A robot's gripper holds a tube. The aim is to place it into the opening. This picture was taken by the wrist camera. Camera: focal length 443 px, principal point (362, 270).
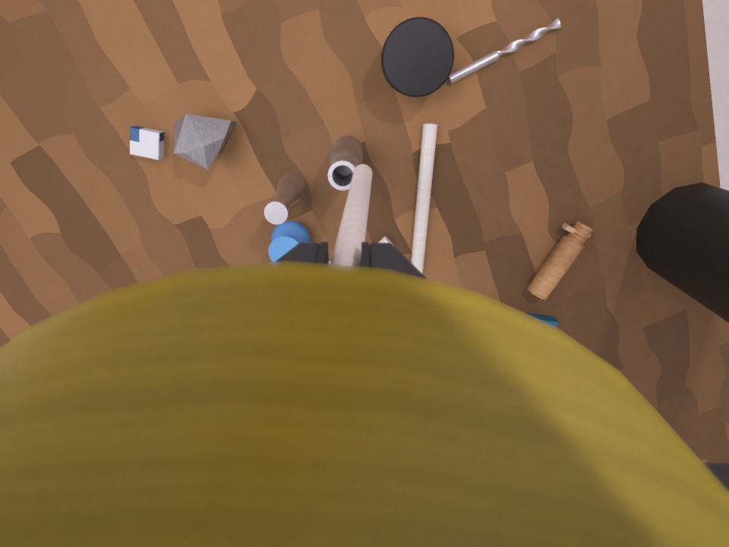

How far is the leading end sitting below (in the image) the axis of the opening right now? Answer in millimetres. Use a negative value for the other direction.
-2.7
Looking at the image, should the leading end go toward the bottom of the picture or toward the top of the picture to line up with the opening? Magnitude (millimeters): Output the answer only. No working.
down, 2.7 mm
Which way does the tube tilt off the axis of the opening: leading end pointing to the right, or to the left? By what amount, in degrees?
right, 3°
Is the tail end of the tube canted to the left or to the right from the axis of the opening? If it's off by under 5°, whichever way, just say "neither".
neither
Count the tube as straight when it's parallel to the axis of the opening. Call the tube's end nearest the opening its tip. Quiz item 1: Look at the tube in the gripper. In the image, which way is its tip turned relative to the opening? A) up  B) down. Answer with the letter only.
A
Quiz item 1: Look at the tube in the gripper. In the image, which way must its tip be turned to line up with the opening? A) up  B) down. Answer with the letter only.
B
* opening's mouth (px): (342, 175)
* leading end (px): (362, 173)
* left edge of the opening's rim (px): (332, 175)
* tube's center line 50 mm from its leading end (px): (357, 205)
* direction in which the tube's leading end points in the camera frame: [0.05, -0.48, 0.88]
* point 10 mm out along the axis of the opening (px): (341, 179)
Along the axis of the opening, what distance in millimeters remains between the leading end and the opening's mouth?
Hard to tell from nearly end-on: roughly 0 to 27 mm. A look from the side would settle it.
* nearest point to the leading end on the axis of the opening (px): (342, 178)
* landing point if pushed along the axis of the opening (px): (362, 170)
